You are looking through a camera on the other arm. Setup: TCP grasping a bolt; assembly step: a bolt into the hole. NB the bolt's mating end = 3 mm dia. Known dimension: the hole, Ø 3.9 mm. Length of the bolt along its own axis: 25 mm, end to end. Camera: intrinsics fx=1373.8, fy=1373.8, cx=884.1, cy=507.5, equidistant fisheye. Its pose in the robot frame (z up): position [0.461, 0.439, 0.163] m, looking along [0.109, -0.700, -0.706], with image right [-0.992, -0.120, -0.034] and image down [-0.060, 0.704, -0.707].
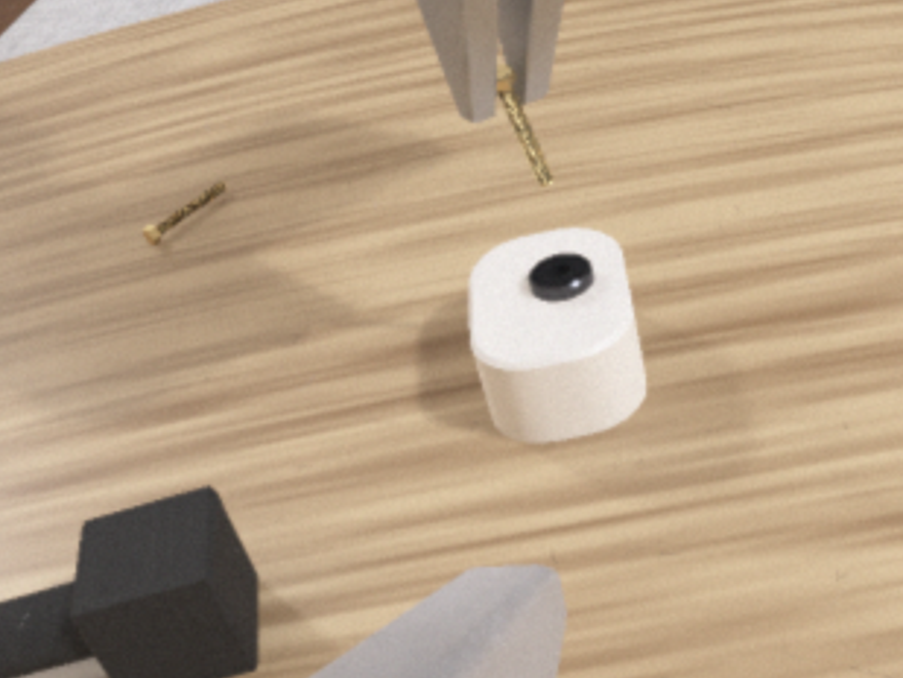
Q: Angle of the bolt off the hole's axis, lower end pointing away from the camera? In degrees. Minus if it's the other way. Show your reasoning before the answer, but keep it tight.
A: If it were straight, the bolt would be seen about 61° from end-on
It's seen about 53° from end-on
Its rear end leans 61 - 53 = 8° closer to the camera, so its lower end points farther from the camera
So: +8
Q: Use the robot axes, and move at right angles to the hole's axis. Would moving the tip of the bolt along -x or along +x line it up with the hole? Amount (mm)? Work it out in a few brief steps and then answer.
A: Move right ≈ -1.0 mm, along [-0.91, -0.41, 0.00]
Move farther from the camera ≈ 0.8 mm, along [0.41, -0.91, 0.00]
x: -1.0 × -0.91 + 0.8 × 0.41 = 1.2 mm
So: 1.2 mm +x
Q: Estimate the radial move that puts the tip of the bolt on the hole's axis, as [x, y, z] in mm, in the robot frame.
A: [1.2, -0.3, 0.0]
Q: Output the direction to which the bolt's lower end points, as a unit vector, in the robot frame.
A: [-0.10, -0.20, -0.97]
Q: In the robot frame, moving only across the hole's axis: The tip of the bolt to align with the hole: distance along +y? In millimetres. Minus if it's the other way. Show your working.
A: Move right ≈ -1.0 mm, along [-0.91, -0.41, 0.00]
Move farther from the camera ≈ 0.8 mm, along [0.41, -0.91, 0.00]
y: -1.0 × -0.41 + 0.8 × -0.91 = -0.3 mm
So: -0.3
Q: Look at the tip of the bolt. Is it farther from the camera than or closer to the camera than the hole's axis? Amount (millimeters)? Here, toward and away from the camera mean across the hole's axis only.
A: 0.8 mm closer
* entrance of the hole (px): (559,270)
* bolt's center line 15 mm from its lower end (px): (518,119)
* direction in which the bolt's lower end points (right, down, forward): [0.16, 0.55, 0.82]
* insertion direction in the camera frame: [0.03, 0.71, 0.71]
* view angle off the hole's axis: 57 degrees
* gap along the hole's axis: 19.6 mm
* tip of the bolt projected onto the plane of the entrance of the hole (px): (565,270)
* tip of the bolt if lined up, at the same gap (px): (540,180)
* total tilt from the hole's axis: 13 degrees
